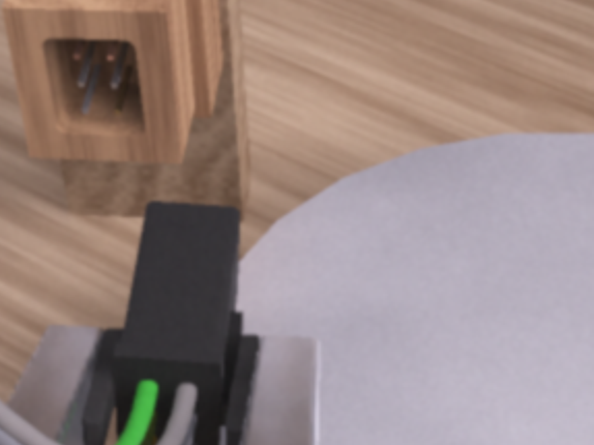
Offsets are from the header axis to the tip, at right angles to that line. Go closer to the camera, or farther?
Closer.

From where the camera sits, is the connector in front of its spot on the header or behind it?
behind

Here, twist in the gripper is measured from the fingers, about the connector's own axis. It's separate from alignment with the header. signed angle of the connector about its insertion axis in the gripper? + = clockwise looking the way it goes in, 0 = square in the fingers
+2.3°

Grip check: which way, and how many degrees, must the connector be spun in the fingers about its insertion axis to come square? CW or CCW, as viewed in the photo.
CCW 2.3°

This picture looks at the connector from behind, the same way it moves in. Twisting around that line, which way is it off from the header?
Clockwise.

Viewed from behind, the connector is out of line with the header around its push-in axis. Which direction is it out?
Clockwise

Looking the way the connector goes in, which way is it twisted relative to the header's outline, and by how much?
Clockwise, 4.4°

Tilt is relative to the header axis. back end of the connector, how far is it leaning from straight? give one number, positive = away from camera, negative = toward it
-2.7°

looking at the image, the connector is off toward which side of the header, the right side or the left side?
the right side

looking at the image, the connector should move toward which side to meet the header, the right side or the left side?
the left side

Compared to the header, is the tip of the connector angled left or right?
Left.
